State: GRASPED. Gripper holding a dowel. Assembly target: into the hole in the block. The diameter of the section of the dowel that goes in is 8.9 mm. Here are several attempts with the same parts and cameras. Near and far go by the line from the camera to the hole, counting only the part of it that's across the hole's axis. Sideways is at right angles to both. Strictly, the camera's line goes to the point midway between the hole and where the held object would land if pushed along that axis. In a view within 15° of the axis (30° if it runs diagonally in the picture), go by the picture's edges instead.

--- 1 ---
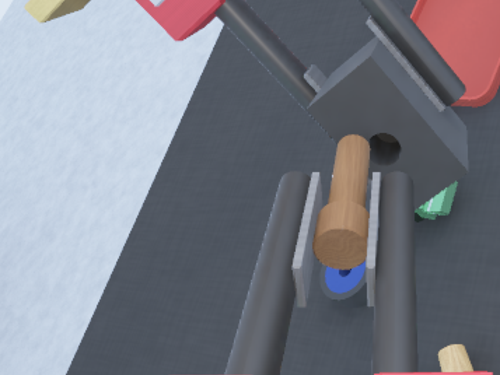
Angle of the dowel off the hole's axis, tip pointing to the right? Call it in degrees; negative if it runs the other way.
-7

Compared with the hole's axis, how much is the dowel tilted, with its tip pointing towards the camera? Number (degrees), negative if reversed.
+8

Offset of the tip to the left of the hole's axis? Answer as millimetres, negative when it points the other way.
+8

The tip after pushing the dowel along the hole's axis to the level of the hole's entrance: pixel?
(354, 147)

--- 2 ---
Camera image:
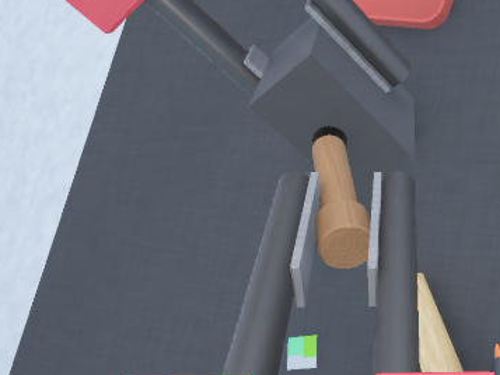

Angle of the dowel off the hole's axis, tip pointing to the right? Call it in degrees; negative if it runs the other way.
-11

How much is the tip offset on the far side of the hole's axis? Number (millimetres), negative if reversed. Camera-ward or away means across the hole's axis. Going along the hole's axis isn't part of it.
0

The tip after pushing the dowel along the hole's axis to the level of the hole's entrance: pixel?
(330, 142)

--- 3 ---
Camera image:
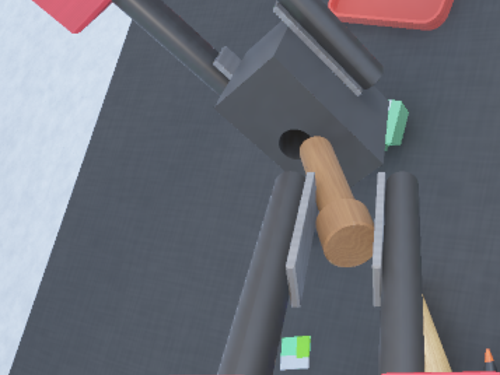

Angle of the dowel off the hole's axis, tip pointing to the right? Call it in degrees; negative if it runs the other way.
-17

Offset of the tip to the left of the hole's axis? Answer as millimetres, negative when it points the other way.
-5

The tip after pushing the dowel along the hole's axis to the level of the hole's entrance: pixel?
(317, 145)

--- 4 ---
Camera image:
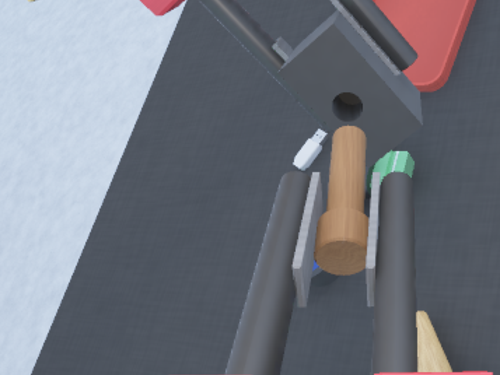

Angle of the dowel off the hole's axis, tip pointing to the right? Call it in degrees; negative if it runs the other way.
-6

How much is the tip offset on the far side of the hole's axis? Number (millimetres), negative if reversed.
-1

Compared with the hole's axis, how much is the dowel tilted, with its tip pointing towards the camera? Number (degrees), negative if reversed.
+17

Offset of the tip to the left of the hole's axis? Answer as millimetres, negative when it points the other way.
-3

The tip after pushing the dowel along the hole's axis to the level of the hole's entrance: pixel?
(356, 106)

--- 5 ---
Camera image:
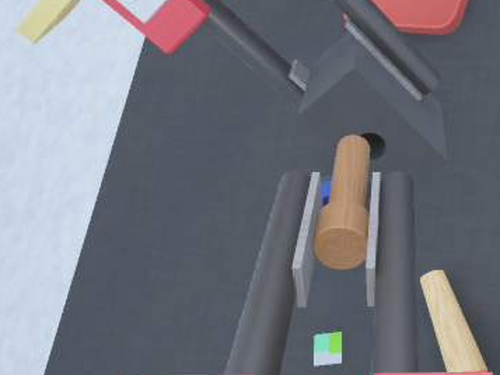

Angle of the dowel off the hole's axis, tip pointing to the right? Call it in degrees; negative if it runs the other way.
0

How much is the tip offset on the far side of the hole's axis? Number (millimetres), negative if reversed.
-9

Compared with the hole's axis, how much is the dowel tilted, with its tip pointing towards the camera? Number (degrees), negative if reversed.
0

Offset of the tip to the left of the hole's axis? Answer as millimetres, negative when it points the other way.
+5

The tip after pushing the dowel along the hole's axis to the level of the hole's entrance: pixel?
(357, 119)

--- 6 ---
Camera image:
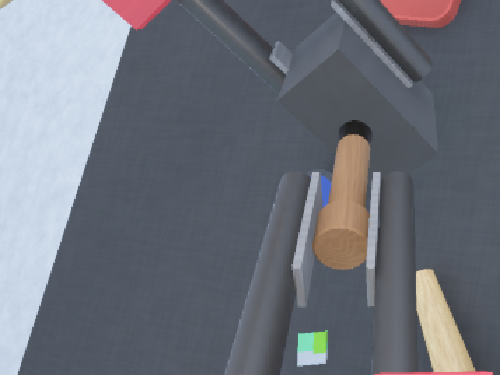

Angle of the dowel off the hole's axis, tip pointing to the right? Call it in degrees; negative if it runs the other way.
0

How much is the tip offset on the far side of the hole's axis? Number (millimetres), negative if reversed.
0

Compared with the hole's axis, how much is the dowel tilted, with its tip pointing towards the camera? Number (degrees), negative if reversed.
0

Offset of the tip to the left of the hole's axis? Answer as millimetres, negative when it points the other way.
0

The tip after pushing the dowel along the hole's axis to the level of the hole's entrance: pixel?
(355, 135)

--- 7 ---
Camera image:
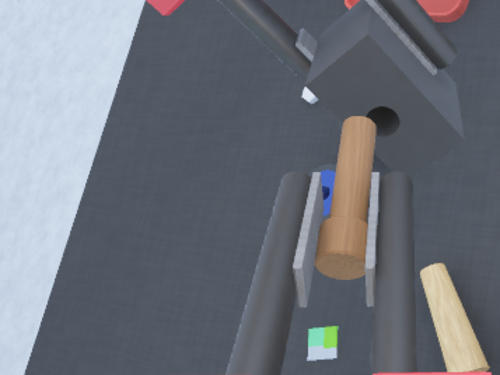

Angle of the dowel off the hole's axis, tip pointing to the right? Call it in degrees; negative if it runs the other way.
+1

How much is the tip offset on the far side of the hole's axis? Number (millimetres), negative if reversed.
-3

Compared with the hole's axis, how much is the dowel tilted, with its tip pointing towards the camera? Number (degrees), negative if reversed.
+18

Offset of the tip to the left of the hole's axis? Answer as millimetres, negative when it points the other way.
+6

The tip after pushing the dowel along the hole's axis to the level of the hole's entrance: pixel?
(361, 110)

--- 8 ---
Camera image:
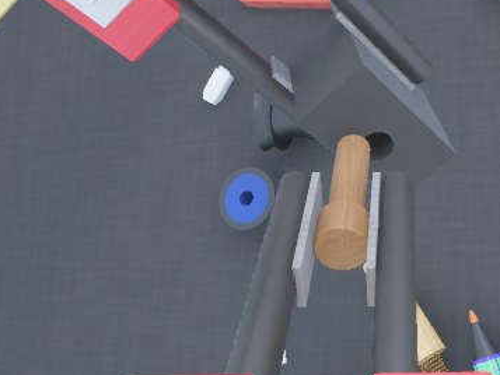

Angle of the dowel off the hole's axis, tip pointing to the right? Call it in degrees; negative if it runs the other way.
+12

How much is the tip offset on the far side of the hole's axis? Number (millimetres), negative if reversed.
-4

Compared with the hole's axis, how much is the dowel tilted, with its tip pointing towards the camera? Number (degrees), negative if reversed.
-6

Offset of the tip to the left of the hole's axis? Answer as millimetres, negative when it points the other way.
+6

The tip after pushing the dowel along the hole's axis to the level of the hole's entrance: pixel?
(351, 142)
